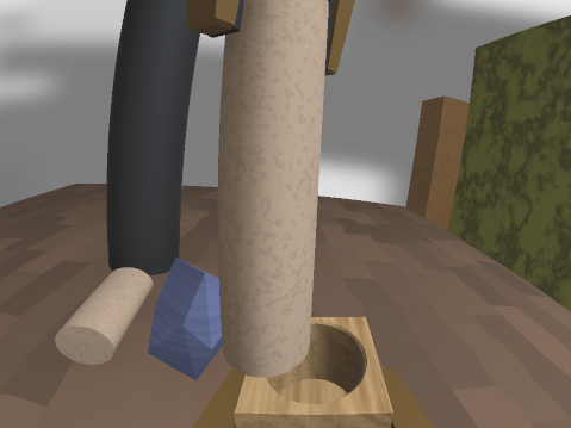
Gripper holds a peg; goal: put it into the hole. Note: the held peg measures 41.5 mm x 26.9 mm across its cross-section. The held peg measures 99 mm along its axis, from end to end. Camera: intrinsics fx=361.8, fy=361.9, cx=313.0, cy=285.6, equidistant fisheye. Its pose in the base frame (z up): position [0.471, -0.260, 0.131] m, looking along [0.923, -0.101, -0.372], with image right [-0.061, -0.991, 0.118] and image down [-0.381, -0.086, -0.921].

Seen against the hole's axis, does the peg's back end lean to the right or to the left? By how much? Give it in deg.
3.1° right

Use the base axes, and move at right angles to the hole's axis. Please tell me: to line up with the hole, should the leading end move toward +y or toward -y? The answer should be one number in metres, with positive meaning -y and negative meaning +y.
0.0140

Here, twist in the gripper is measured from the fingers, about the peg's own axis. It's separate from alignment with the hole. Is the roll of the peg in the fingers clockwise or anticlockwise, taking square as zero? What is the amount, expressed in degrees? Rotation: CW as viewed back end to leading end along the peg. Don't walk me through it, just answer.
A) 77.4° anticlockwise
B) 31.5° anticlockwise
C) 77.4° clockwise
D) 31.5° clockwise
B

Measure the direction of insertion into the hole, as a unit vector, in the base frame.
[-0.03, -0.12, -0.99]

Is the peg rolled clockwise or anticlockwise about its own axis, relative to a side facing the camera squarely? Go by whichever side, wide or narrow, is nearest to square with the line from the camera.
clockwise

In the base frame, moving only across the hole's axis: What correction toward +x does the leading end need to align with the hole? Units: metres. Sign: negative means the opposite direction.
-0.0079

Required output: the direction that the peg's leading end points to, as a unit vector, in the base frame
[-0.04, -0.06, -1.00]

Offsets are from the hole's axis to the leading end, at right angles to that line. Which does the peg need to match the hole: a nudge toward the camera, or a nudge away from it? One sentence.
It needs a nudge toward the camera.

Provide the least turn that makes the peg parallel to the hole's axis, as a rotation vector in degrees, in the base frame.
[-3, -1, 0]

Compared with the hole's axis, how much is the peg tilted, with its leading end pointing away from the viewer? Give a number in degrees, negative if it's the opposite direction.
-0.9
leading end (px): (266, 340)
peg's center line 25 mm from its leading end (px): (267, 263)
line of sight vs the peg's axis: 61.5°
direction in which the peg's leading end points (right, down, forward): [-0.05, 0.94, 0.34]
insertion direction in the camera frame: [0.00, 0.93, 0.36]
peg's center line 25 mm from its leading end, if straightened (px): (262, 263)
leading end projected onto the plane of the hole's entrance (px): (266, 342)
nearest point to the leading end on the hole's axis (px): (313, 352)
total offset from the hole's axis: 0.0162 m
